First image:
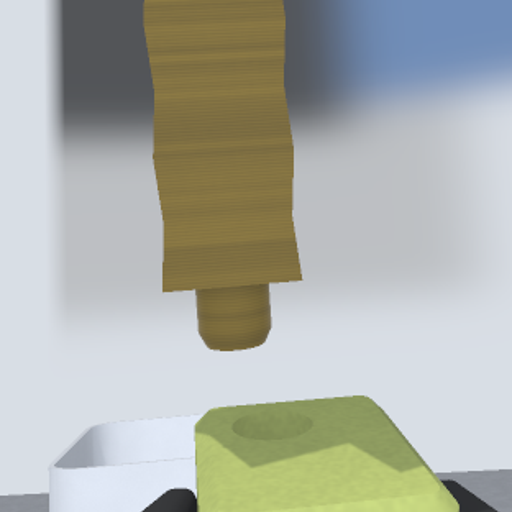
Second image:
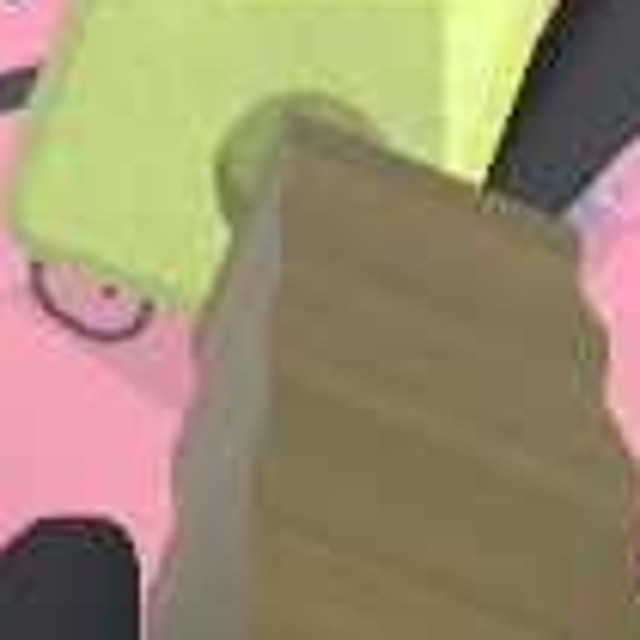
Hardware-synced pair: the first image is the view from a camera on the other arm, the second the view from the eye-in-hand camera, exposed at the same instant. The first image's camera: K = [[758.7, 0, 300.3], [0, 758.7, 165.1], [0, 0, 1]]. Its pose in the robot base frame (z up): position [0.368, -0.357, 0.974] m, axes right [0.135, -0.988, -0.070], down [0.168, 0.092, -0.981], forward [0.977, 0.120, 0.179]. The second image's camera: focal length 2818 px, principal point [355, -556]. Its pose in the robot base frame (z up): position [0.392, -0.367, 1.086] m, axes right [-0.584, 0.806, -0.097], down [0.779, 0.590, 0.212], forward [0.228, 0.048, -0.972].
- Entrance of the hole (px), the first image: [272, 424]
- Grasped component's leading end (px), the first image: [236, 342]
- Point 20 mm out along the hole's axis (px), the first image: [266, 240]
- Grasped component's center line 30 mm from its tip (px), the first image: [216, 56]
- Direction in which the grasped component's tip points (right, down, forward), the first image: [0.07, 1.00, 0.02]
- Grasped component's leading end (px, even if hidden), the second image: [384, 231]
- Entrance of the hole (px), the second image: [304, 180]
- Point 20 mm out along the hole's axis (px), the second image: [278, 316]
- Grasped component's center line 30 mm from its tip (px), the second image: [391, 504]
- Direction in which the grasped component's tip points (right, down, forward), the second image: [0.00, -0.03, 1.00]
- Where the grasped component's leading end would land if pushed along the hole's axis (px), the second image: [389, 171]
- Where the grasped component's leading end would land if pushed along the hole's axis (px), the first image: [239, 434]
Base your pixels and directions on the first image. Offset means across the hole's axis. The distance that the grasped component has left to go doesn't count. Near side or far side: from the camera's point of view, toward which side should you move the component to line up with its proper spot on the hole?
Far side
